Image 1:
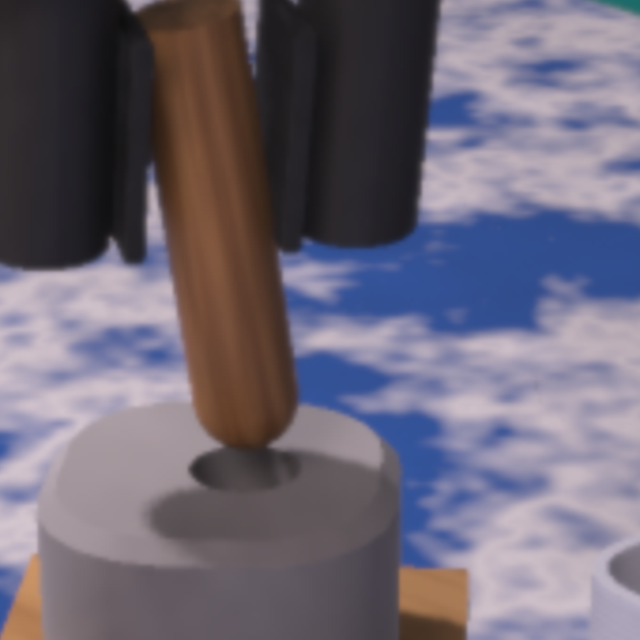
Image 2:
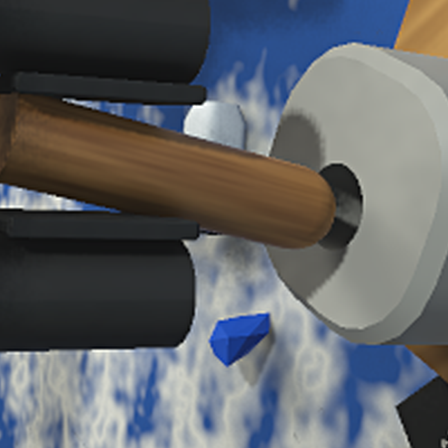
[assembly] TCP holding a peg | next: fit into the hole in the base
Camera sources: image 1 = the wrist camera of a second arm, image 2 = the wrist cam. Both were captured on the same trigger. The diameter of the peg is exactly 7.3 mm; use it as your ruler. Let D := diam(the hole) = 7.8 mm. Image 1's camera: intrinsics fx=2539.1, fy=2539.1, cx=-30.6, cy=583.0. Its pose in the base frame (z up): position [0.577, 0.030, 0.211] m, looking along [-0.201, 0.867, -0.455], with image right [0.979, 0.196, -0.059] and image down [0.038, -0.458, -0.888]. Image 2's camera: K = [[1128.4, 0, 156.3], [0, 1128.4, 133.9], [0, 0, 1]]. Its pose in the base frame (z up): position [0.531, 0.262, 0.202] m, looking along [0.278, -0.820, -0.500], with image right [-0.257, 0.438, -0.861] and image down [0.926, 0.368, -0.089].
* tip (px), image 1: (253, 442)
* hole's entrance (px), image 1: (244, 468)
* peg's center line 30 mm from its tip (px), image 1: (186, 26)
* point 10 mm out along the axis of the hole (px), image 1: (243, 332)
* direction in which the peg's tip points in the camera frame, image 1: [0.19, 0.85, 0.49]
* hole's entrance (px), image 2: (333, 206)
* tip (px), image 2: (325, 215)
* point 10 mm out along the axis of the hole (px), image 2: (240, 199)
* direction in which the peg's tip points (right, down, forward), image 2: [0.85, 0.23, 0.46]
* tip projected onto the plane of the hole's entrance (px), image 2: (338, 216)
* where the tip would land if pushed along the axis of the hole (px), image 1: (253, 462)

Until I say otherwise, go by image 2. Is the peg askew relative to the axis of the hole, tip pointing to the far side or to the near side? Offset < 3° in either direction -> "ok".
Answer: ok

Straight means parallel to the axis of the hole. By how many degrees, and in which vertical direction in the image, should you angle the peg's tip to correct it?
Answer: 8° up

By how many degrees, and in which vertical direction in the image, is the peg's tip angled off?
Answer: 8° down

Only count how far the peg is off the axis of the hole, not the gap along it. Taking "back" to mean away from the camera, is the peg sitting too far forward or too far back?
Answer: too far forward

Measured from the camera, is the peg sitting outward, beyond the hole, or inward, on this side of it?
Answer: Inward

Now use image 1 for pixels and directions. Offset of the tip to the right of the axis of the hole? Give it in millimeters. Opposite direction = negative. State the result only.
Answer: +0.6

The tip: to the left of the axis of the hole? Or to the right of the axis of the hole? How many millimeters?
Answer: right, 0.6 mm
